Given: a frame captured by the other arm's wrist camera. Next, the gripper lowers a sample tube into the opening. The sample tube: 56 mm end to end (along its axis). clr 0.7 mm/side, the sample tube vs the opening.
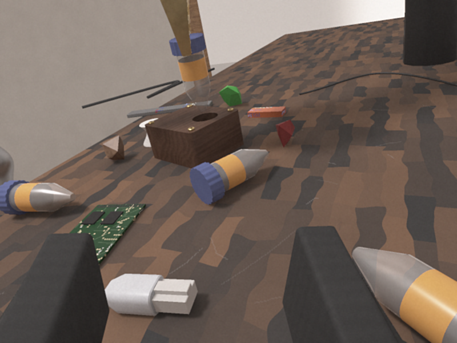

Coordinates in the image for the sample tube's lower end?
(203, 110)

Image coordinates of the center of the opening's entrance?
(205, 116)

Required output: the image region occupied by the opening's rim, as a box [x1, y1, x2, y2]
[192, 112, 217, 121]

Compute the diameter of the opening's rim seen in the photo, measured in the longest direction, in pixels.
26 px

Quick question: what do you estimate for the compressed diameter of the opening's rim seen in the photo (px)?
7 px

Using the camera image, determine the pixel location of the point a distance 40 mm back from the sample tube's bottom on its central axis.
(191, 59)

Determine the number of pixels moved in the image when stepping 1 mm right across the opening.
1.2

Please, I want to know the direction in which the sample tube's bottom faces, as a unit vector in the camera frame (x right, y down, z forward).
[0.17, 0.83, 0.53]

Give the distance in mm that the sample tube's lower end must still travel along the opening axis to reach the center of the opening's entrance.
7.0 mm

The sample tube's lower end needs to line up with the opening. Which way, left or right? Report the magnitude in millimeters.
right, 0.4 mm

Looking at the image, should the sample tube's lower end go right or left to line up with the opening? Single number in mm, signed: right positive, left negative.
+0.4

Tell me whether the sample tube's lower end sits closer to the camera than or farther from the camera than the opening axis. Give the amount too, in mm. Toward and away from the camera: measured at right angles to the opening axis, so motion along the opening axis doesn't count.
Unclear from this view: probably between 13.0 mm closer and 1.0 mm closer. A closer look or another angle would help.
